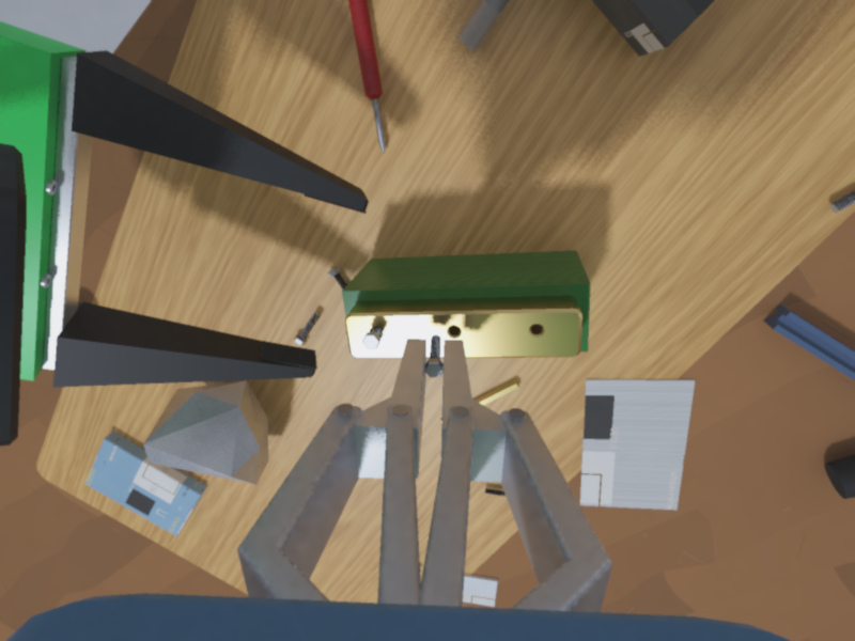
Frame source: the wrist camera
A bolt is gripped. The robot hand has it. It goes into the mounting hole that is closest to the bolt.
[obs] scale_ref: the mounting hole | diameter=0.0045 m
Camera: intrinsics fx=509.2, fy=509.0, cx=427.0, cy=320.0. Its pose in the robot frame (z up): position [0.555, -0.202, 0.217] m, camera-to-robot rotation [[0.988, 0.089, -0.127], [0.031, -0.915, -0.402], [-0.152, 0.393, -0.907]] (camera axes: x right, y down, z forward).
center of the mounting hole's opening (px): (454, 331)
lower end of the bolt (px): (436, 338)
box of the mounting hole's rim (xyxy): [448, 326, 459, 336]
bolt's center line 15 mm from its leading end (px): (434, 359)
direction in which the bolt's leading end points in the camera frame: [0.04, -0.46, 0.89]
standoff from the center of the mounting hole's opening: 7.4 mm
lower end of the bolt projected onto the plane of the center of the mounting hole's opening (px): (438, 330)
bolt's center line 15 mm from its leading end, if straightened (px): (430, 356)

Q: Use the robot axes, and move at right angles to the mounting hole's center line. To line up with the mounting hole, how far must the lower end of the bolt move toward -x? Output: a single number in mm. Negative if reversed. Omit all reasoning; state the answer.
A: -6.2

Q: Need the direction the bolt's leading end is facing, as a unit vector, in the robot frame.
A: [-0.11, 0.06, -0.99]

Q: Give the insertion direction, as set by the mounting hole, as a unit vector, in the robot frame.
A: [0.00, 0.00, -1.00]

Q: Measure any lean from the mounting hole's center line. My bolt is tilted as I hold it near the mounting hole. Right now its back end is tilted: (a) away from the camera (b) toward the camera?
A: a

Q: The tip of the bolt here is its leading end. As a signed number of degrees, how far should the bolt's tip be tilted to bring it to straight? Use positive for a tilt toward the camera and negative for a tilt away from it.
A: -2°

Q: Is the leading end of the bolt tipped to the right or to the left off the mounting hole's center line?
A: left

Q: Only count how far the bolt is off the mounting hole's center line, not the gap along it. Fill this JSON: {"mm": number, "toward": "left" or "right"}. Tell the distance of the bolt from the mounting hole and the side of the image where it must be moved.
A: {"mm": 6.0, "toward": "right"}

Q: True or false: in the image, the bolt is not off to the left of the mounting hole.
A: False
